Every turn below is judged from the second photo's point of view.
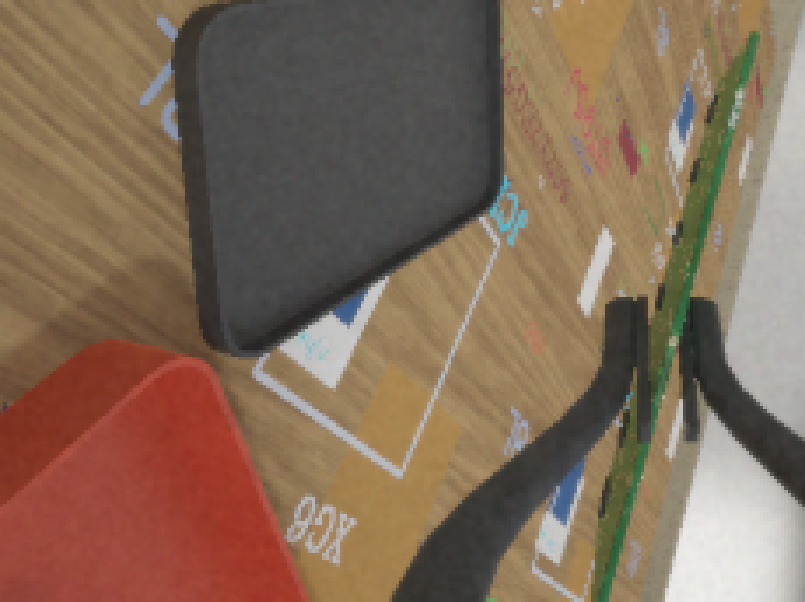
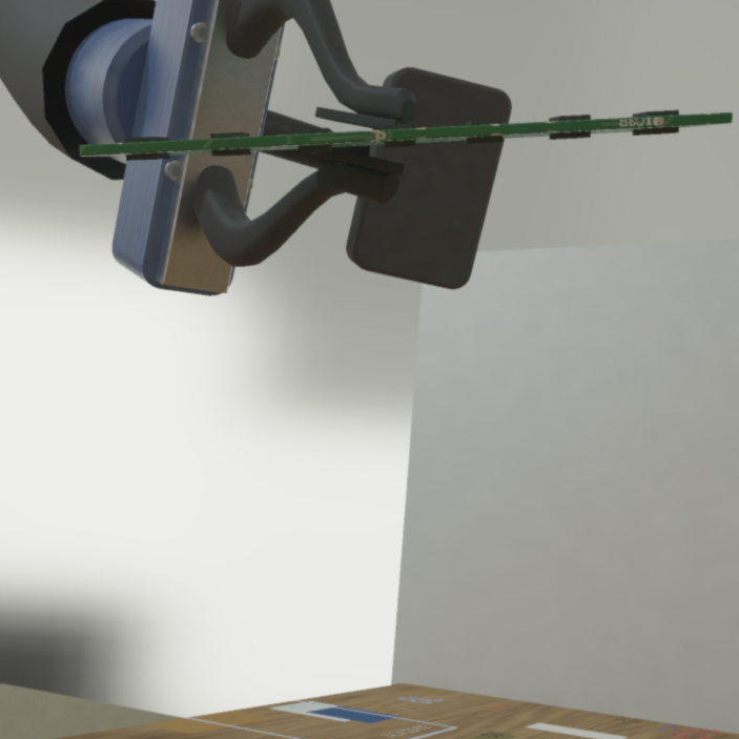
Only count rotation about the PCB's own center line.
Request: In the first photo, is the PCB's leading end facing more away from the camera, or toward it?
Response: away

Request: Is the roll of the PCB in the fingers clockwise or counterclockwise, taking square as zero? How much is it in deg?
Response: 15° counterclockwise

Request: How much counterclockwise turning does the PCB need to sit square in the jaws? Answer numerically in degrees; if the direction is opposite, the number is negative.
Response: -15
